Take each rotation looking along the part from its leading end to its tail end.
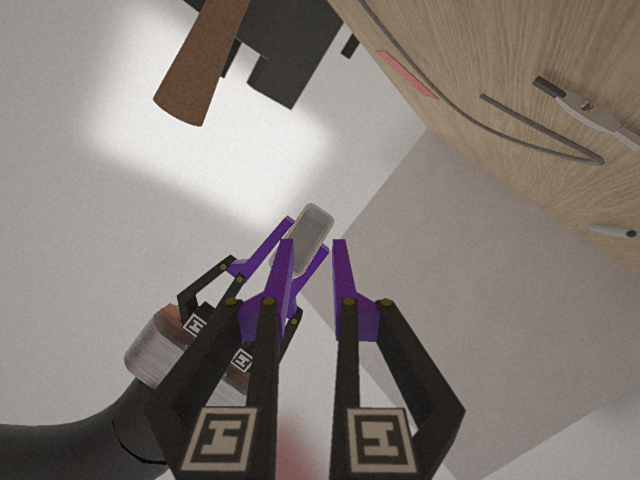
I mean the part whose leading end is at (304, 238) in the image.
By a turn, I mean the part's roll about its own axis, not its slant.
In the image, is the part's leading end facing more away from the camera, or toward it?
toward
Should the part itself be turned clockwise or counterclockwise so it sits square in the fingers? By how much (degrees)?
clockwise, 5°
